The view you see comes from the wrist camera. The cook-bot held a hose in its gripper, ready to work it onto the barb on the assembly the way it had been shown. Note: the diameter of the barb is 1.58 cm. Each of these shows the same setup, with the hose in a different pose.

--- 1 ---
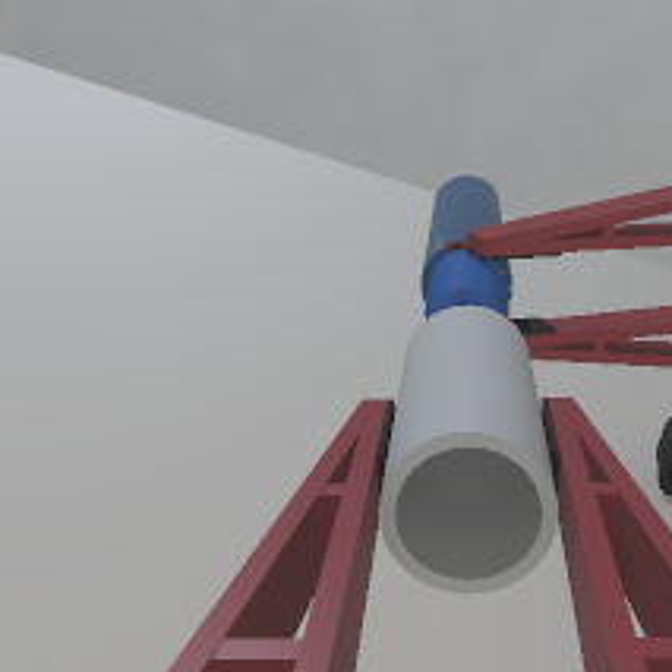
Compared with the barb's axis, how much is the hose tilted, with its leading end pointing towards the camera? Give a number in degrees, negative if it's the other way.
0
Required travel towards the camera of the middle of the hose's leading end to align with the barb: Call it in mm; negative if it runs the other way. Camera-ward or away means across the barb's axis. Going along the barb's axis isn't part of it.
0.0
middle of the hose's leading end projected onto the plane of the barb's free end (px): [467, 321]
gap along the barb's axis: 22.8 mm

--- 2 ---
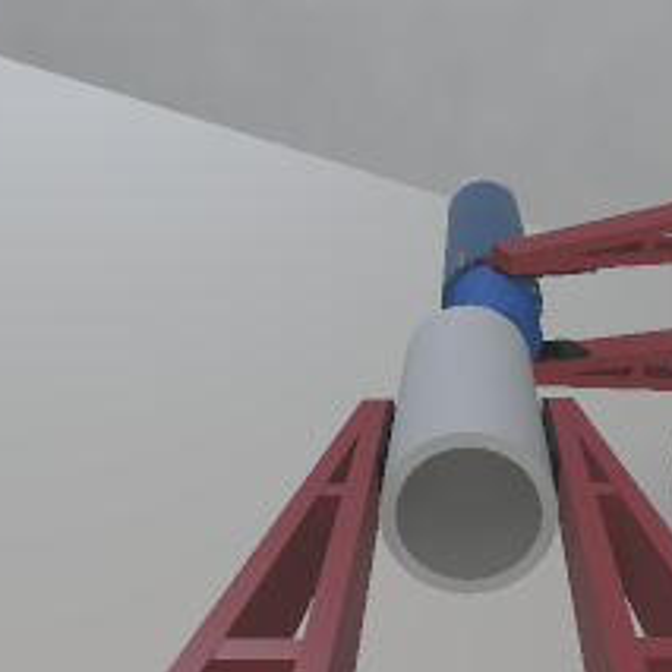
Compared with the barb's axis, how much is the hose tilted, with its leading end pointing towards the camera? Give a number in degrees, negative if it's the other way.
0
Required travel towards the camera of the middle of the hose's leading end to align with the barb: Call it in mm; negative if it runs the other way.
1.2
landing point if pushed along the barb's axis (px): [467, 356]
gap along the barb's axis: 3.9 mm

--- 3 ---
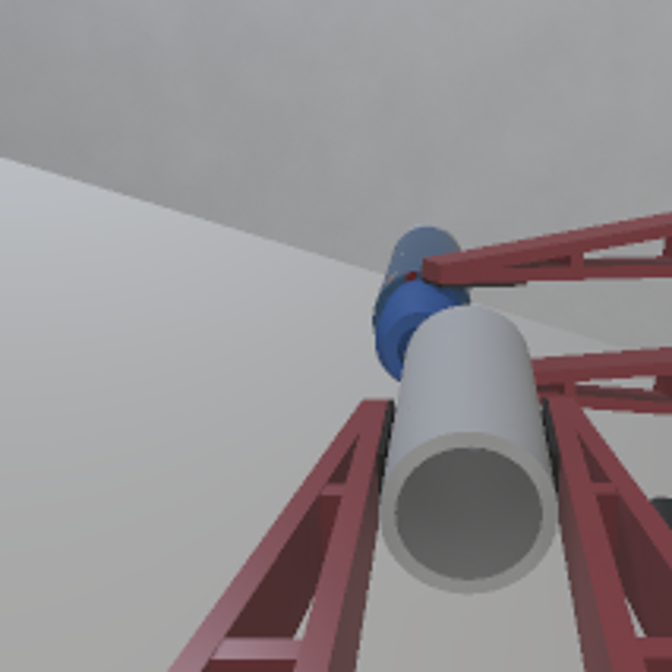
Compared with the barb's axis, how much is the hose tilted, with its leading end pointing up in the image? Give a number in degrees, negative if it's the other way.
6
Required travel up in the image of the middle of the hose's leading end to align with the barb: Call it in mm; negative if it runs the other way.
1.6
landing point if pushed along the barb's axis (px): [466, 359]
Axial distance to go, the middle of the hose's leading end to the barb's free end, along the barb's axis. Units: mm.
Hard to tell when looking along the axis: probably 0 to 8 mm. A side view would settle it.

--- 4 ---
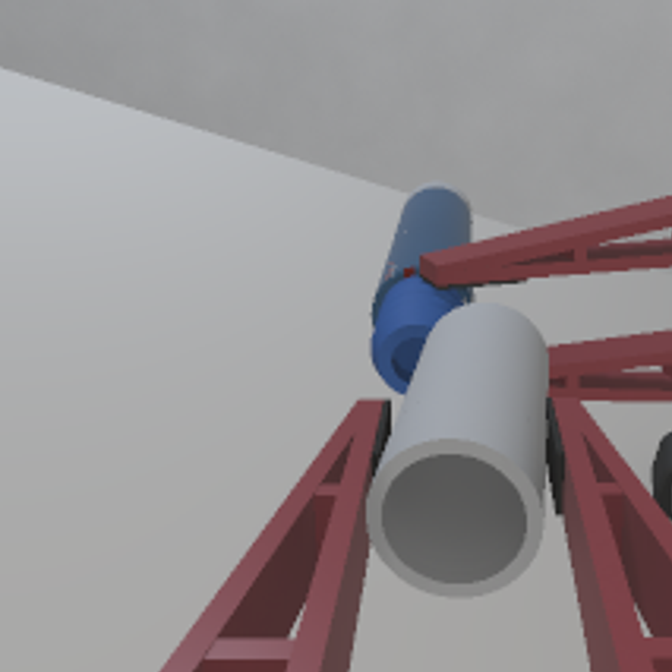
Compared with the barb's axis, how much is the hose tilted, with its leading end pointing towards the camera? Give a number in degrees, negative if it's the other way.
2
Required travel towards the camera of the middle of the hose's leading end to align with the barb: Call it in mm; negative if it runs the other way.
-0.9
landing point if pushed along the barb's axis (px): [485, 359]
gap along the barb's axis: 1.1 mm

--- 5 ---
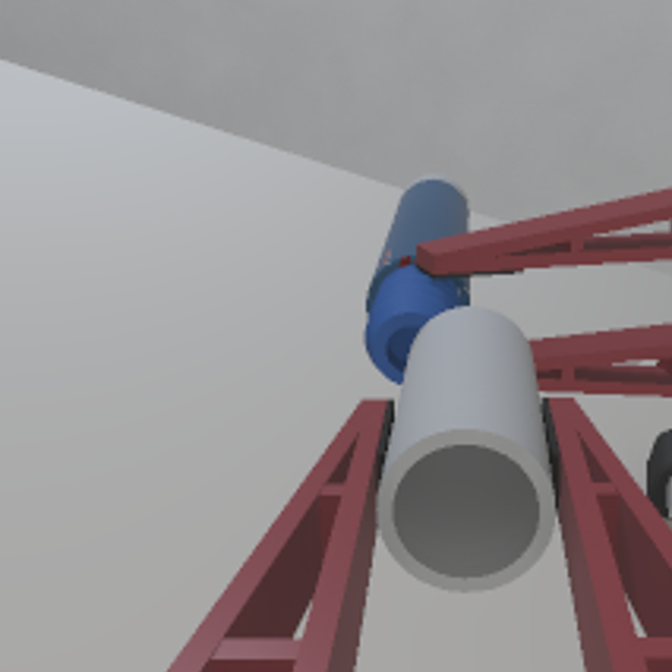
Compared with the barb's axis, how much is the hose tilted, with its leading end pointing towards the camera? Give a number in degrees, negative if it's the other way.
-1
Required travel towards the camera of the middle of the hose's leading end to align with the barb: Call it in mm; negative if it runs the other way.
1.9
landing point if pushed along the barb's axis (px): [470, 365]
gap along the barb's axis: 0.3 mm

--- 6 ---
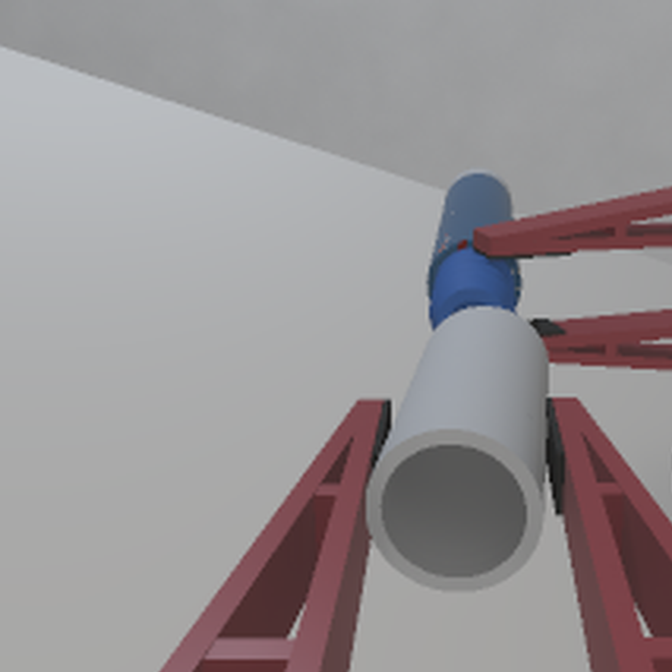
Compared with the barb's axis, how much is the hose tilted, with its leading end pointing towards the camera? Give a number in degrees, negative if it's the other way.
0
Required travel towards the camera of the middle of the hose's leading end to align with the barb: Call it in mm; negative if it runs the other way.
1.7
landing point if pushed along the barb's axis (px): [486, 332]
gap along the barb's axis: 17.2 mm

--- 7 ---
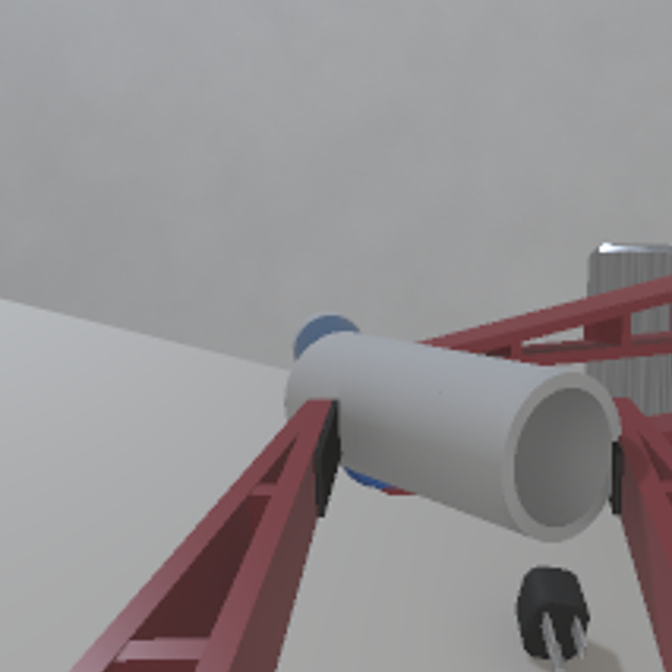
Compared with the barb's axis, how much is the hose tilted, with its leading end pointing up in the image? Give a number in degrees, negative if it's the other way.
0
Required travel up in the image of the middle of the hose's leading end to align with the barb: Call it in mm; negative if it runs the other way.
-10.2
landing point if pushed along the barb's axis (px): [337, 389]
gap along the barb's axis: 4.5 mm

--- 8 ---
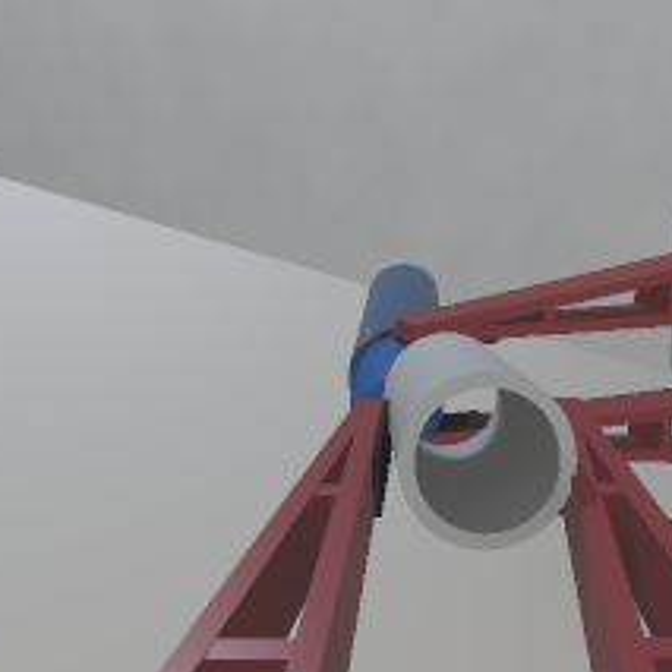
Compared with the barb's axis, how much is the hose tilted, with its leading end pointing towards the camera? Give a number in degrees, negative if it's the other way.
-7
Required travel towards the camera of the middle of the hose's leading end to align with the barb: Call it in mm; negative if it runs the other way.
-4.5
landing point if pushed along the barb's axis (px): [445, 387]
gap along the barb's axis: 4.3 mm
